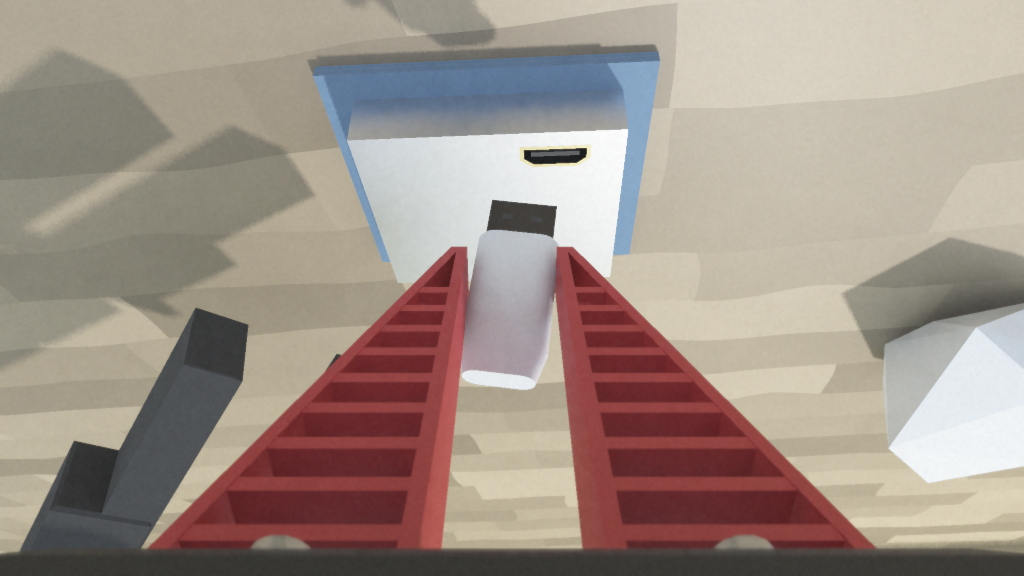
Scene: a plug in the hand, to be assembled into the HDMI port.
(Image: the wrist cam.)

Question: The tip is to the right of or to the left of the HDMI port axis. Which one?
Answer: Left
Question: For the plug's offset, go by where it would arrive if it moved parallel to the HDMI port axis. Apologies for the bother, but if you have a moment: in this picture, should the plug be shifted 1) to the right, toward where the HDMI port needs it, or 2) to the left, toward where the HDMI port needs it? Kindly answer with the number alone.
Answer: 1
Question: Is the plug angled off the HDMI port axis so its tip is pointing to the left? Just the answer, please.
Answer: No
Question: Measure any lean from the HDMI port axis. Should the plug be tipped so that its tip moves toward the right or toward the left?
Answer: Its tip should move toward the left.
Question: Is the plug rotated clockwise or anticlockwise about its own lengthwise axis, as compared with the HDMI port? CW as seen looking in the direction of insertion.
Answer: Clockwise
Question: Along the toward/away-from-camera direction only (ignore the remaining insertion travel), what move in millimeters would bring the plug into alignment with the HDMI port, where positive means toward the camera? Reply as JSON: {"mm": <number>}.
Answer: {"mm": -1}
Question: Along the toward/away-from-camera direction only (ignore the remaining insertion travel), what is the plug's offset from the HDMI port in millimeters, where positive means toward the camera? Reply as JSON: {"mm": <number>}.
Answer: {"mm": 1}
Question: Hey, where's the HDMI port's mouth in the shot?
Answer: (555, 156)
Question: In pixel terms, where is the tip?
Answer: (524, 208)
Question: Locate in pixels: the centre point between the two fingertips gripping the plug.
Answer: (512, 269)
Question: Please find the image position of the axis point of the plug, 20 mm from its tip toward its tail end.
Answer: (512, 286)
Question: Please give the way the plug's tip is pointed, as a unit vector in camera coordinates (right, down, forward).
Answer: [0.13, -0.84, 0.52]
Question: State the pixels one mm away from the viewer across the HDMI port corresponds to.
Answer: 3.0
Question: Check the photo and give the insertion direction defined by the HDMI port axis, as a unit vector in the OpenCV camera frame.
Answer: [0.00, -0.84, 0.54]
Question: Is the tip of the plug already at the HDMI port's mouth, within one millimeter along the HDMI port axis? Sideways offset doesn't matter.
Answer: No
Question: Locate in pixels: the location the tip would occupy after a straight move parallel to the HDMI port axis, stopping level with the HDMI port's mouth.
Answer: (523, 155)
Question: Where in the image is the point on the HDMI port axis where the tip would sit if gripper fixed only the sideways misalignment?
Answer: (557, 209)
